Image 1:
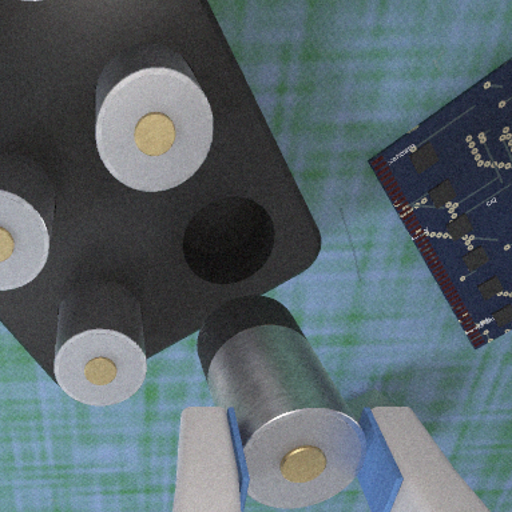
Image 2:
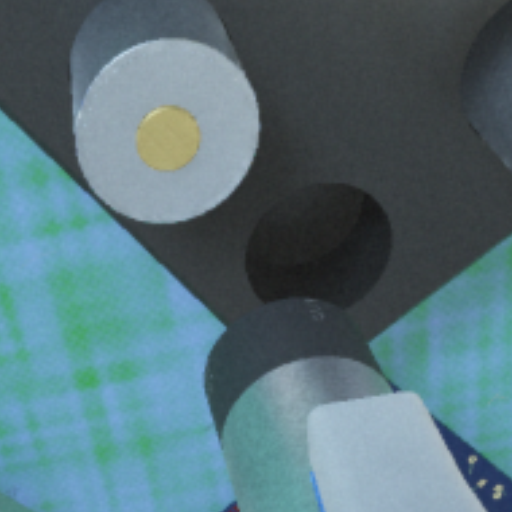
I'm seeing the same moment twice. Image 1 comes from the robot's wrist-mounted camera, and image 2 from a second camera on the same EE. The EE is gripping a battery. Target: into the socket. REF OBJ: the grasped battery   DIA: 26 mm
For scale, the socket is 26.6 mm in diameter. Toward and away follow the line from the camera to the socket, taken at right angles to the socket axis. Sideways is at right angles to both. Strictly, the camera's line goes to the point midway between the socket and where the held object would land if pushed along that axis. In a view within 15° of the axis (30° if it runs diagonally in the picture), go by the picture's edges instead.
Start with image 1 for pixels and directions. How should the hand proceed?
Tilt the battery's tail end 3° left, pivoting on its tip. Shift the battery 4.5 mm right and 11.4 mm toward the camera. Then slide it straight in.
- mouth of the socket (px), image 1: (228, 242)
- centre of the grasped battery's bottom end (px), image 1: (246, 340)
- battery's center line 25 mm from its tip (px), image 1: (270, 393)
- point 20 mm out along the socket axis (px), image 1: (240, 273)
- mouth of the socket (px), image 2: (318, 253)
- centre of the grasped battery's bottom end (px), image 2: (284, 369)
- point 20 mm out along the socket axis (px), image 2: (342, 308)
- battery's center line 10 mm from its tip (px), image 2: (298, 406)
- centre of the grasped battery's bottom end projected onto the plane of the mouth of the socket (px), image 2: (251, 269)
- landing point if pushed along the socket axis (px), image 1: (225, 280)
